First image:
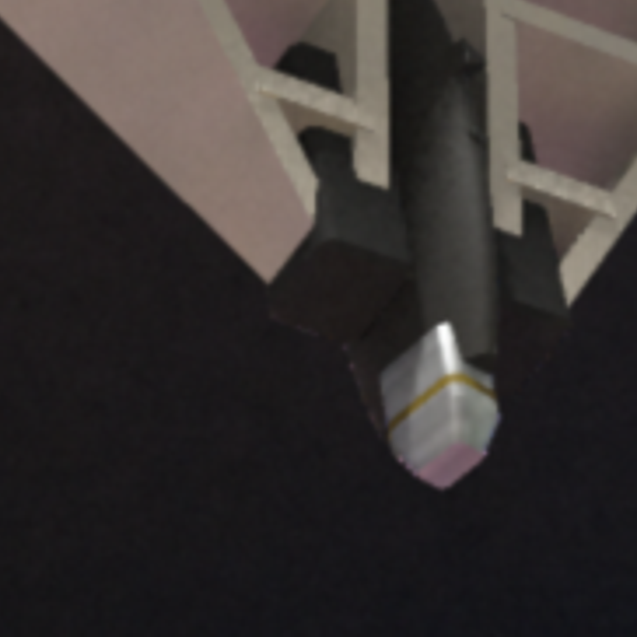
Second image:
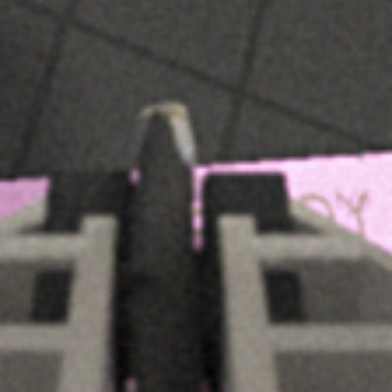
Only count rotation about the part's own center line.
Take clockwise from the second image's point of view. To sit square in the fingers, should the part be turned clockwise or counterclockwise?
Clockwise
